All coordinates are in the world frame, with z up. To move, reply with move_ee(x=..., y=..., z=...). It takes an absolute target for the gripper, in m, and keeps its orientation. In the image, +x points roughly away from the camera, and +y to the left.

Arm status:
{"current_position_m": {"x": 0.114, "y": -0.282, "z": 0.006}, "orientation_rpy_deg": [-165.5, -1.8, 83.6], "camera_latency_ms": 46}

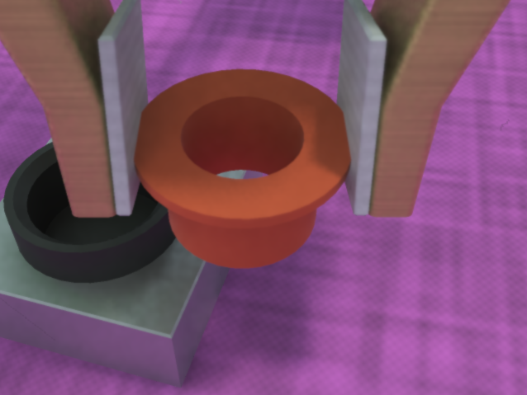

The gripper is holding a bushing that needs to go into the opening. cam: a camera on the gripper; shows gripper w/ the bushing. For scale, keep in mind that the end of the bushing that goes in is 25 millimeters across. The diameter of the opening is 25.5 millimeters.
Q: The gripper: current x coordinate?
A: 0.114 m
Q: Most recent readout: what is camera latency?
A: 46 ms
